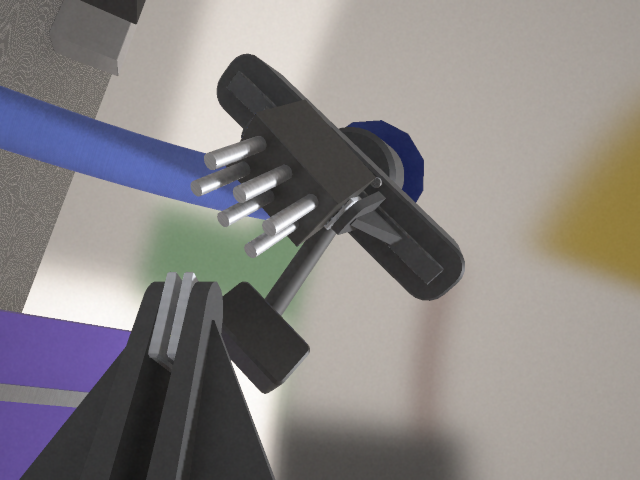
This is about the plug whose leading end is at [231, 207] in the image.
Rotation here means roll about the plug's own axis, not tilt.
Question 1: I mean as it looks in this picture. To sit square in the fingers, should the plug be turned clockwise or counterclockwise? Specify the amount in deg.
4° counterclockwise

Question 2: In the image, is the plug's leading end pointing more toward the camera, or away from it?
Toward

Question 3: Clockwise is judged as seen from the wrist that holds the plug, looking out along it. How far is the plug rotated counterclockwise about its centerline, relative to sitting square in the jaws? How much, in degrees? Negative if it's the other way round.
4
